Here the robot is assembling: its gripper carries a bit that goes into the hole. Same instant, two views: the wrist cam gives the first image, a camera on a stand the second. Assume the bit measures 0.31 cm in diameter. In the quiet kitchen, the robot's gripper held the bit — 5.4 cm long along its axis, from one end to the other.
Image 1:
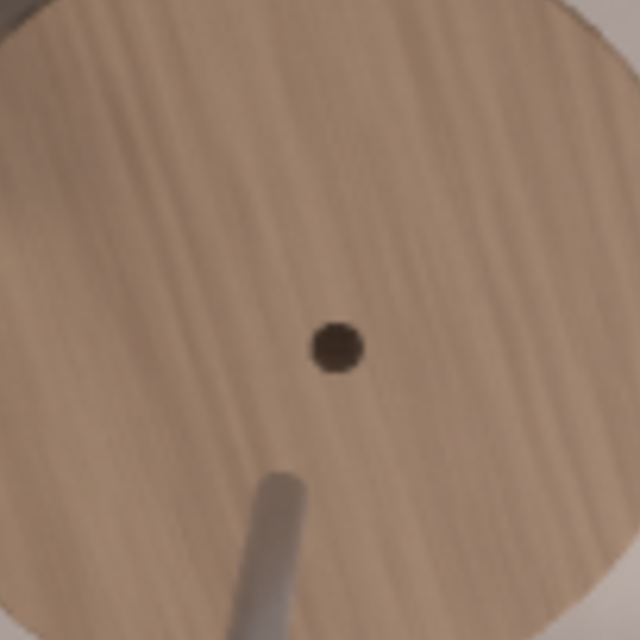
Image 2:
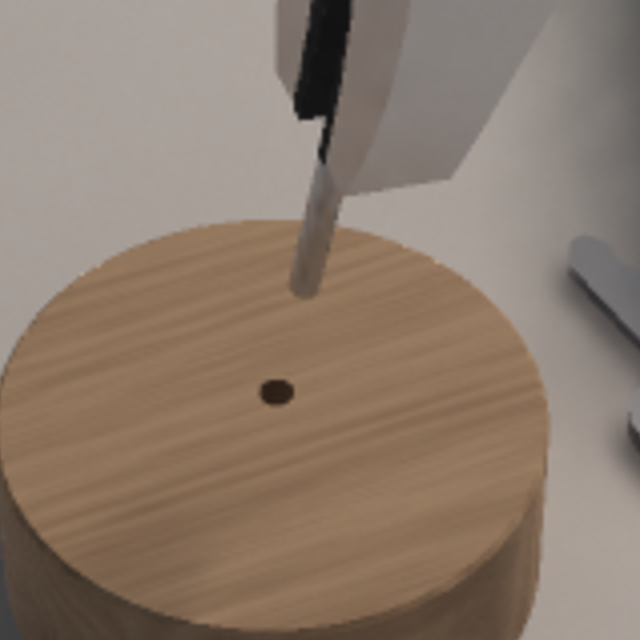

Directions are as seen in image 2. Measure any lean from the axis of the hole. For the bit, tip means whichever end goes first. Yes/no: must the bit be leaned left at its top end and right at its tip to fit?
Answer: yes
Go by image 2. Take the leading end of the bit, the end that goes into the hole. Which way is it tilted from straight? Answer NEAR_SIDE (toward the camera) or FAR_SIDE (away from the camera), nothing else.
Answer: FAR_SIDE
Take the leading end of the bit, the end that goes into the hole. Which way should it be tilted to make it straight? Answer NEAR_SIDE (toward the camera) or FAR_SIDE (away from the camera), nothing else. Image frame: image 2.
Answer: NEAR_SIDE
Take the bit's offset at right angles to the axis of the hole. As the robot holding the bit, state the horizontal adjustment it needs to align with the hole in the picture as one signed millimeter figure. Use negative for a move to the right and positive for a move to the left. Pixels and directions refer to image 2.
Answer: +2.7 mm
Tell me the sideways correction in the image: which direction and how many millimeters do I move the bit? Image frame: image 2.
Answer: Left, 2.7 mm
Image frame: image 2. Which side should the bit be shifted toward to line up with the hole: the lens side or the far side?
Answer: the far side
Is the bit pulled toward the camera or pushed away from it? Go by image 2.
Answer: pulled
